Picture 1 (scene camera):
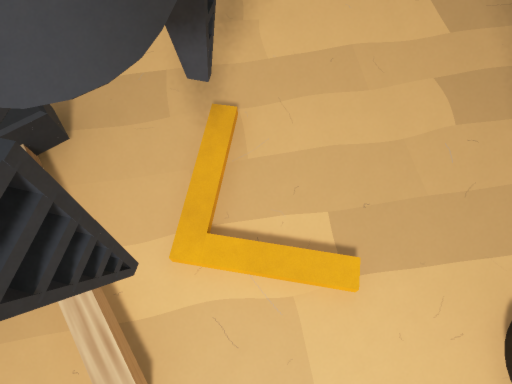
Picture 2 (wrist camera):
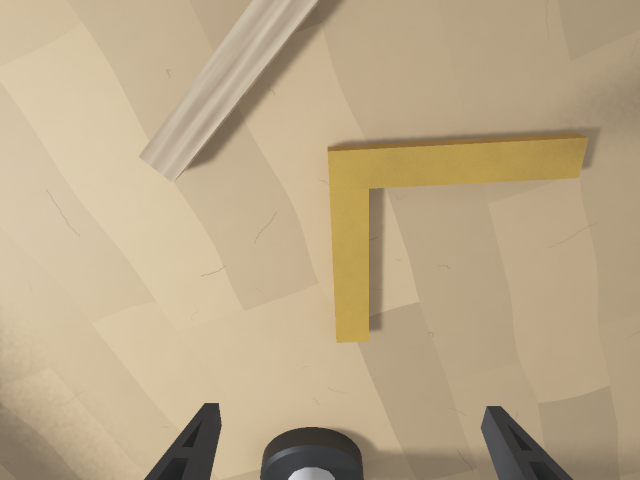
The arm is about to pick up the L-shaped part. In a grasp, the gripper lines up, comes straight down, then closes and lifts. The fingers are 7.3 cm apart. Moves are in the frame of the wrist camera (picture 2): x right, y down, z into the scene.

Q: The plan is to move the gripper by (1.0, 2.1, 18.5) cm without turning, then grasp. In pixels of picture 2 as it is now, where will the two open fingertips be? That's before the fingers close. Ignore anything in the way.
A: (295, 335) and (395, 336)

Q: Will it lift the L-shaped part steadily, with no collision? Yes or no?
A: Yes

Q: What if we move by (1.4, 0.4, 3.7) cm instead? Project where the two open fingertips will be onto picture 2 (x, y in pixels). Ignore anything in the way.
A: (283, 381) and (481, 383)
